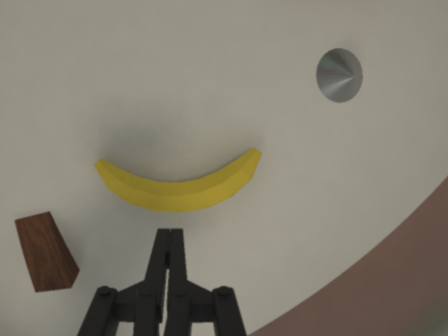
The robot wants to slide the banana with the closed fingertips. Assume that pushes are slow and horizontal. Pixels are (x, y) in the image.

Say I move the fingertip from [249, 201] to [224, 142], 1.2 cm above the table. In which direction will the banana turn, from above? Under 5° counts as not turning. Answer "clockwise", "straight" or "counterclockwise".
counterclockwise
